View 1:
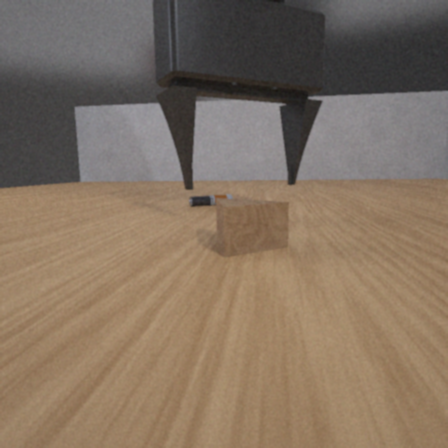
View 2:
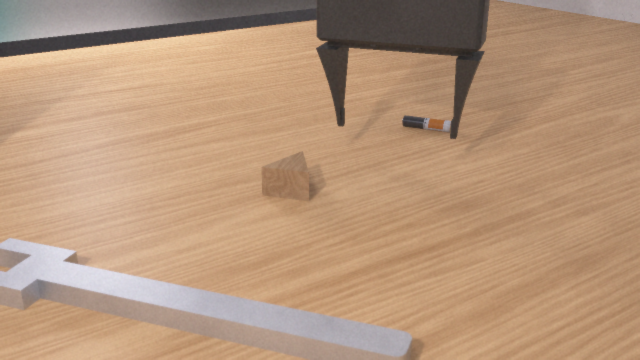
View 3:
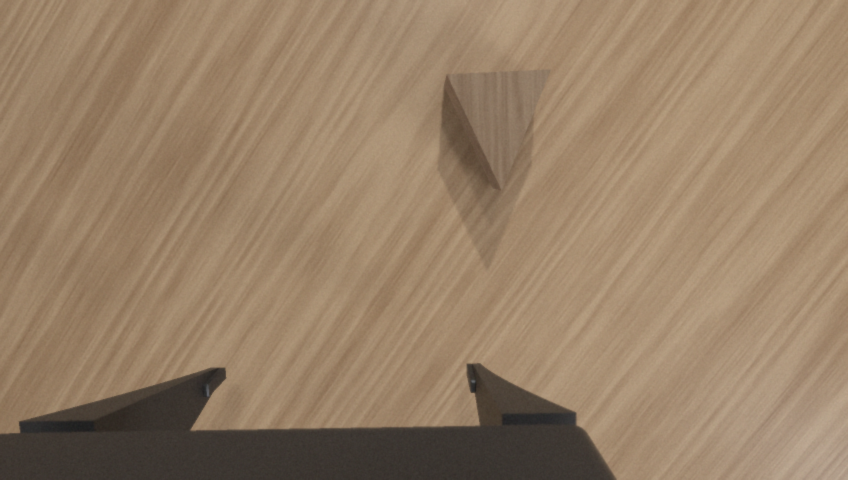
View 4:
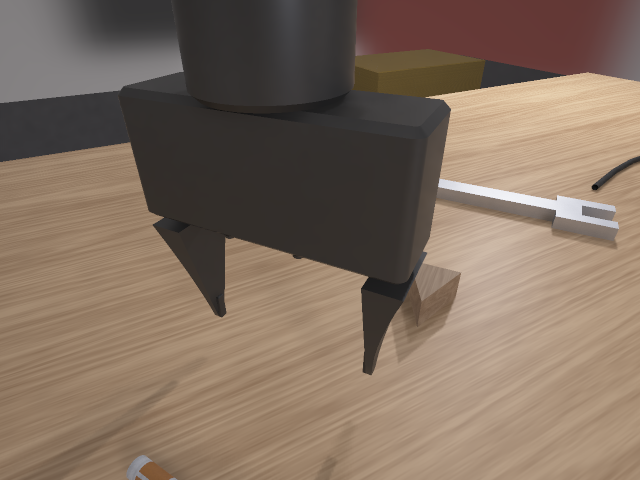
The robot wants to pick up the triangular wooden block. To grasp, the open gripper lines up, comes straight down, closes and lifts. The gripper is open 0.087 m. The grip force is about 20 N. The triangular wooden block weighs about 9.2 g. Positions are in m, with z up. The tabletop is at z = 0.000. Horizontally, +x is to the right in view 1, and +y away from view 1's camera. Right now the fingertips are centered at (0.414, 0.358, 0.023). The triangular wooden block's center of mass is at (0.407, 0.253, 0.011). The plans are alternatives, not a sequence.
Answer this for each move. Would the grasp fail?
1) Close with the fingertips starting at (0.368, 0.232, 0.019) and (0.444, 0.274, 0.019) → No
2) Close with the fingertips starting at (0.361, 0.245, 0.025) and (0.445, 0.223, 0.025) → Yes
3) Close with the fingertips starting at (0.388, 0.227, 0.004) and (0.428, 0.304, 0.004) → No
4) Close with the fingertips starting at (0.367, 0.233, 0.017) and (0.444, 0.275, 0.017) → No
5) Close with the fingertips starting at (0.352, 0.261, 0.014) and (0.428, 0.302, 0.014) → Yes
